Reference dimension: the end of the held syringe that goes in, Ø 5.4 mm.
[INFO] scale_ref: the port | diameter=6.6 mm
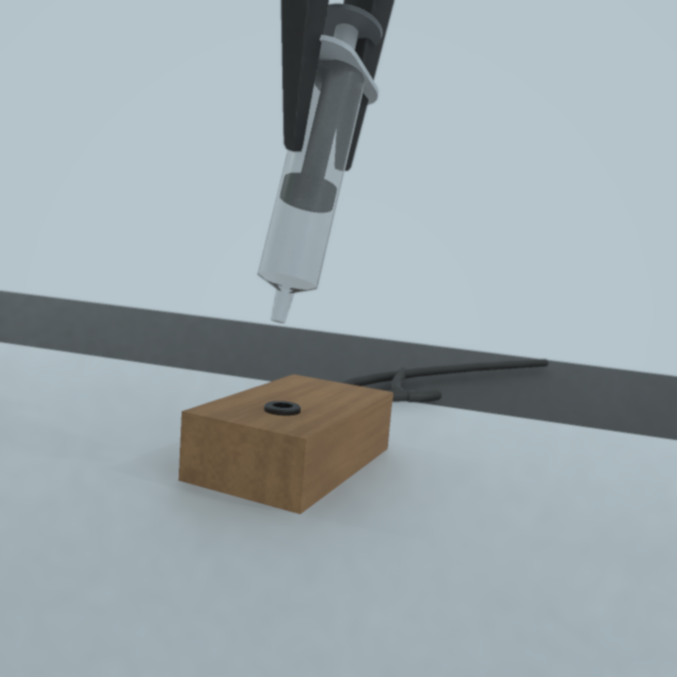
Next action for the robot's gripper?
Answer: Tilt the held syringe's back end 9 degrees left and 15 degrees toward the camera, pivoting on its tip. Shift the held syringe 3 mm right and 9 mm away from the camera. Then slide it straight in.
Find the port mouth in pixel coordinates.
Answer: (282, 405)
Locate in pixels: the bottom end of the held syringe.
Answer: (277, 321)
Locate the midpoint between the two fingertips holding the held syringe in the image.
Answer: (319, 160)
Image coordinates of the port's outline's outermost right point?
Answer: (293, 405)
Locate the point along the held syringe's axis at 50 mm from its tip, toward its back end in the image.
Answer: (315, 162)
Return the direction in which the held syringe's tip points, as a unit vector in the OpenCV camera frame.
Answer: [-0.22, 0.97, -0.12]
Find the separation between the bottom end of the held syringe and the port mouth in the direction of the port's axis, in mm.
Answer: 28 mm
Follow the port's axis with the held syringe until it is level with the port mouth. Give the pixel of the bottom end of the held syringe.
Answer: (271, 412)
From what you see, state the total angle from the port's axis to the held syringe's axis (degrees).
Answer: 17 degrees
